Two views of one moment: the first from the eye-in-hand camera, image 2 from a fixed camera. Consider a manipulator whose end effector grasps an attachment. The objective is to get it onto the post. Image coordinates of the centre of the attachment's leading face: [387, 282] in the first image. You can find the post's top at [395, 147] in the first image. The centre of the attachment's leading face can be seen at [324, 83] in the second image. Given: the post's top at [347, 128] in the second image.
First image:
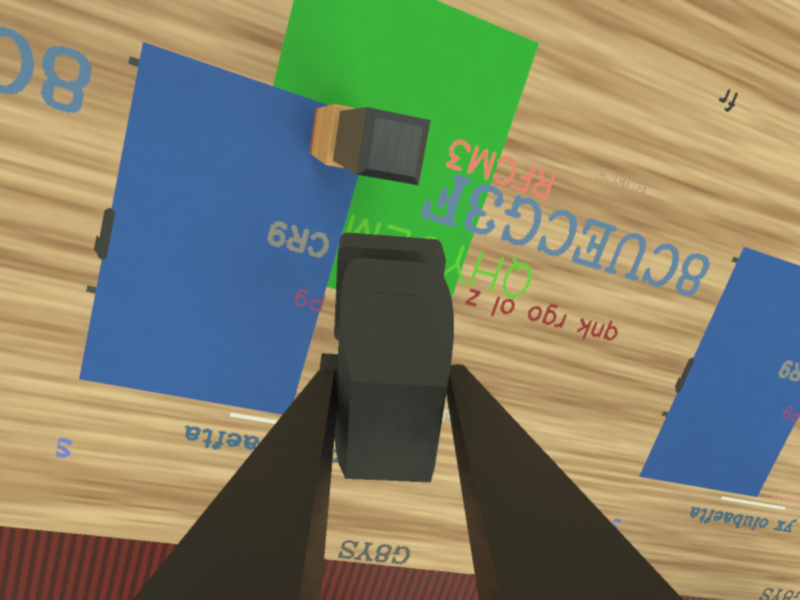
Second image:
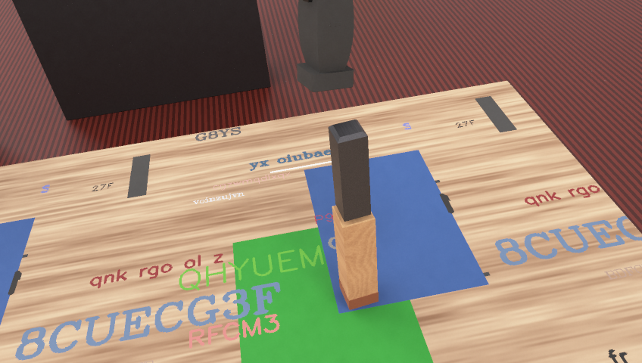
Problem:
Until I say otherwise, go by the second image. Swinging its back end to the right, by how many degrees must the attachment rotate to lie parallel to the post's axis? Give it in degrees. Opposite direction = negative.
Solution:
-5
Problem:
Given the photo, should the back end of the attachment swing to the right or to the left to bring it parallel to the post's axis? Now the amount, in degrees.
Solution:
left, 5°
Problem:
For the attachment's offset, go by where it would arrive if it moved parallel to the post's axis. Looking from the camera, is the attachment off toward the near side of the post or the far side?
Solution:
Far side
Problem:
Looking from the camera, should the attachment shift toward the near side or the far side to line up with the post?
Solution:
Near side
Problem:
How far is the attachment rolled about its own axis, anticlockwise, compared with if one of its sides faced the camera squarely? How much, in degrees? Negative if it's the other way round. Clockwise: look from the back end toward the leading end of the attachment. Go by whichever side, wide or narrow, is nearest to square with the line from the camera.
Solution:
23
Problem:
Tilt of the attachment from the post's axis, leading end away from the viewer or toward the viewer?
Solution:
toward
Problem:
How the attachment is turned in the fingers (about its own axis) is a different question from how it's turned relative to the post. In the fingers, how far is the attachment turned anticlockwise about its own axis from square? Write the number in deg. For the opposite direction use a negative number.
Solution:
-7
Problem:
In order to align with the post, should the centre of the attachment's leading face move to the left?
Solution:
no
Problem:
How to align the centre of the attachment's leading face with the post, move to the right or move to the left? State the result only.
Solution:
right
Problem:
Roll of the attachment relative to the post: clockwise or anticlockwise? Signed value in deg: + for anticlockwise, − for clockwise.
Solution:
7
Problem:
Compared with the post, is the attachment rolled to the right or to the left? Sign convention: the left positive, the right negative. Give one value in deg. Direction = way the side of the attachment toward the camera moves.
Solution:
-7
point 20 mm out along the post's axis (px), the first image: [415, 151]
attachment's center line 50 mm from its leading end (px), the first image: [392, 412]
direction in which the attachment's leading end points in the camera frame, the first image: [-0.04, -0.45, 0.89]
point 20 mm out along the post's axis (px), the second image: [345, 93]
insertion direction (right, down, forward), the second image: [0.09, 0.76, 0.65]
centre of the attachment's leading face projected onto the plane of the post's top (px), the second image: [326, 99]
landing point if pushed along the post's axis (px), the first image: [380, 272]
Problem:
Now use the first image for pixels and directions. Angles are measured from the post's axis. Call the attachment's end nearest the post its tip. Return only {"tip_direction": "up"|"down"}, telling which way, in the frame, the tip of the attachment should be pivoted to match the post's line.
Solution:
{"tip_direction": "down"}
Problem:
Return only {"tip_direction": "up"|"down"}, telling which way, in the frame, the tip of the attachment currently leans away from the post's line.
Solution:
{"tip_direction": "up"}
